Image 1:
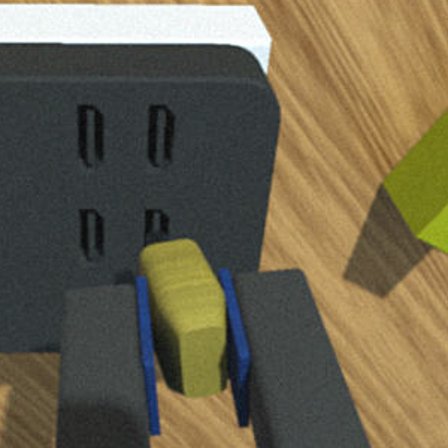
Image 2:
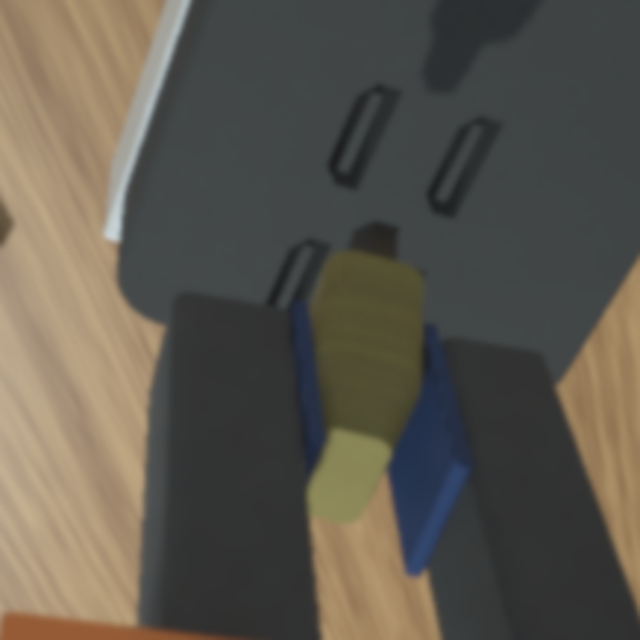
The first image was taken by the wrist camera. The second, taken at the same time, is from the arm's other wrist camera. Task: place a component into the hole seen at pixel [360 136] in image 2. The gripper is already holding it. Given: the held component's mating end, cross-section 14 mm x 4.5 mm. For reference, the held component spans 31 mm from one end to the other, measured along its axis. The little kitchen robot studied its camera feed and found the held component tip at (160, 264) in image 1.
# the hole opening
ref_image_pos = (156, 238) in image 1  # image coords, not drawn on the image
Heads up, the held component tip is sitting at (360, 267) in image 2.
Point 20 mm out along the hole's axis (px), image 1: (163, 298)
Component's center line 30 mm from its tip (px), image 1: (202, 358)
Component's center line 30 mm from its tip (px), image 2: (341, 469)
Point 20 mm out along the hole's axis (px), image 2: (381, 224)
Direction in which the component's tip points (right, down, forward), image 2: [0.13, -0.62, 0.77]
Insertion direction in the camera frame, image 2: [-0.04, -0.56, 0.83]
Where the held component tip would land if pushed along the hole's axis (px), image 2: (344, 184)
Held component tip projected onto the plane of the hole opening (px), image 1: (154, 210)

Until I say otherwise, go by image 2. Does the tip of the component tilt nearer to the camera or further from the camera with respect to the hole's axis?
Nearer

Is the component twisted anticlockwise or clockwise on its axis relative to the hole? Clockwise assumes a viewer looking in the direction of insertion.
Anticlockwise

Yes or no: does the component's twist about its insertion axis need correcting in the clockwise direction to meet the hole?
Yes

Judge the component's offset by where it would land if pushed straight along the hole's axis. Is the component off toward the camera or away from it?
away

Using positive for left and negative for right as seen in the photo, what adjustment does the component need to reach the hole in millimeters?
-3.2 mm

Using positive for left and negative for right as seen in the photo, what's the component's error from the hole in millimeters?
+3.2 mm

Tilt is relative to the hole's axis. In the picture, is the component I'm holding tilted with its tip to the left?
No
